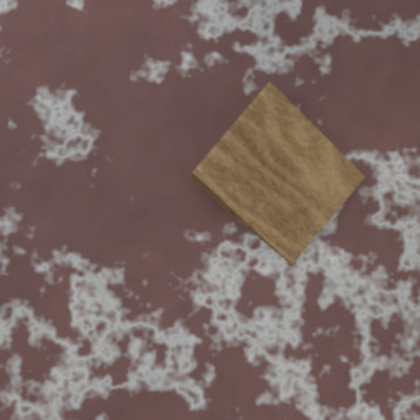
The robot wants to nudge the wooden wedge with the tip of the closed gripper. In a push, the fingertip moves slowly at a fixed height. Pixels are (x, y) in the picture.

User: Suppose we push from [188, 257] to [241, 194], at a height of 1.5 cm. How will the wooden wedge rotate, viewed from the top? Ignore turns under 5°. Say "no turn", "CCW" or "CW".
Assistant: no turn
